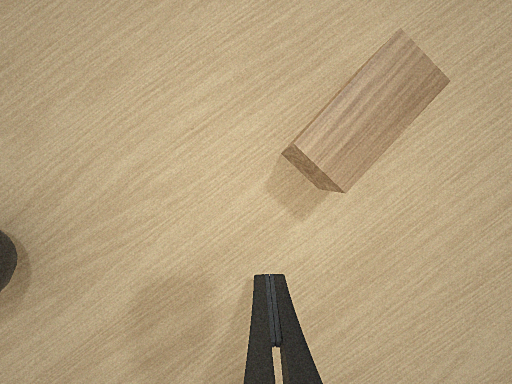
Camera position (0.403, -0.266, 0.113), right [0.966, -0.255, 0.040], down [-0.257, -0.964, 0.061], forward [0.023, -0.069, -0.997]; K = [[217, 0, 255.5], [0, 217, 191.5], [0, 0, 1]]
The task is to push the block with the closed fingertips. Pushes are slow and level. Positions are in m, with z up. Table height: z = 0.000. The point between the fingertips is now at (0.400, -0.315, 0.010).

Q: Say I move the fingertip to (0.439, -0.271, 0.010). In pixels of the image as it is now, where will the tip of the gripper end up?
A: (322, 169)

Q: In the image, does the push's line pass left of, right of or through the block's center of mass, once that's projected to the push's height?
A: Through it

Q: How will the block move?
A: It slides along with almost no turn.

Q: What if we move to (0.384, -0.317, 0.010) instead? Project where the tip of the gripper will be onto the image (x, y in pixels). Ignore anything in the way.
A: (236, 289)
